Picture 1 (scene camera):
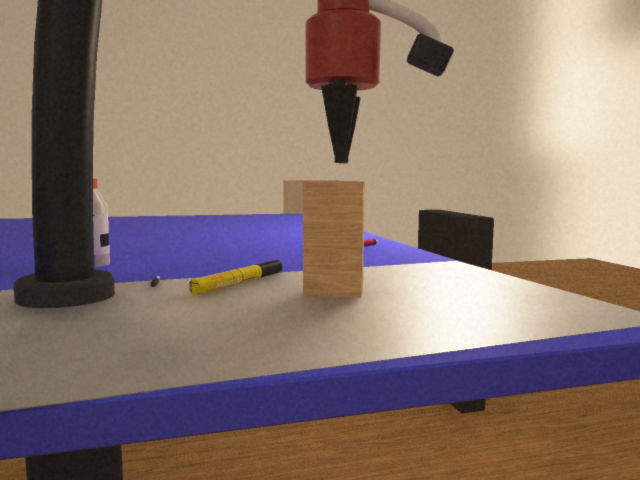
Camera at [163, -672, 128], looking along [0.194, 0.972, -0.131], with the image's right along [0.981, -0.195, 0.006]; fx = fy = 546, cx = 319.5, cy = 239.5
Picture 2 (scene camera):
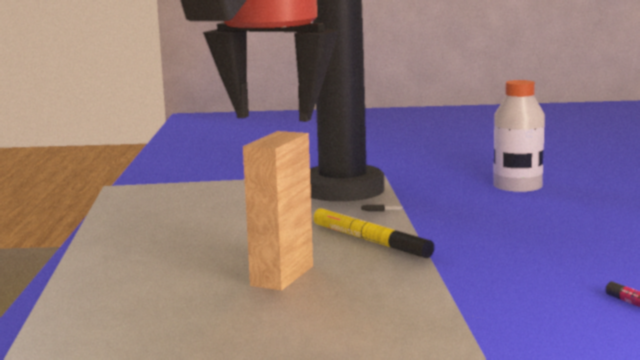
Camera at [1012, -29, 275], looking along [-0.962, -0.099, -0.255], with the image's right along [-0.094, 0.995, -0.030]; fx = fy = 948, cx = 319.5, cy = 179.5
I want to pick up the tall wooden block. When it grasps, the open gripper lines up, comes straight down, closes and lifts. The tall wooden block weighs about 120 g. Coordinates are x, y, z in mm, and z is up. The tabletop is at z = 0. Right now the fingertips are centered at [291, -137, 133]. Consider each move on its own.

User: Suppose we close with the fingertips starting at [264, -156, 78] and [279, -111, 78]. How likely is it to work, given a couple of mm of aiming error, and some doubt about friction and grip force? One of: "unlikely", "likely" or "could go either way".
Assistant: likely

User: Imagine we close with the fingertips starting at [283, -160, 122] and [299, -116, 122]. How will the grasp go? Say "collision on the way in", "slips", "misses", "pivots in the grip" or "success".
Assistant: misses

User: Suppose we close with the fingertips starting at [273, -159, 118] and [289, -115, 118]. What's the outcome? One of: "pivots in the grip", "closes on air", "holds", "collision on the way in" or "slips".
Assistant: closes on air

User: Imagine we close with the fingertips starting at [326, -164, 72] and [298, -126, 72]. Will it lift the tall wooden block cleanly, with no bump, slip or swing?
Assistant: No

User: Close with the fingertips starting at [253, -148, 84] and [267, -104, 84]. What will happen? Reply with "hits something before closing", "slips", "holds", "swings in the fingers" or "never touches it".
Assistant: holds

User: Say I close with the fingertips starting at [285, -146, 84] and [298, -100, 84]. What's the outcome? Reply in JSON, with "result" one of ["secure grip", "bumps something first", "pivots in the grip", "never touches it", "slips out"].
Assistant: {"result": "bumps something first"}

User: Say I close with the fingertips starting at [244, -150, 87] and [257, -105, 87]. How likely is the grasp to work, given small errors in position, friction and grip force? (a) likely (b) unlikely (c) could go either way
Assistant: c

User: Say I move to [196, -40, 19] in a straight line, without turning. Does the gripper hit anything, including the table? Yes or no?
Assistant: Yes

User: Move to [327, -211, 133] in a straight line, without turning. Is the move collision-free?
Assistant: Yes

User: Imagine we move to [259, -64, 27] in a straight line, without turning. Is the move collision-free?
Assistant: No.
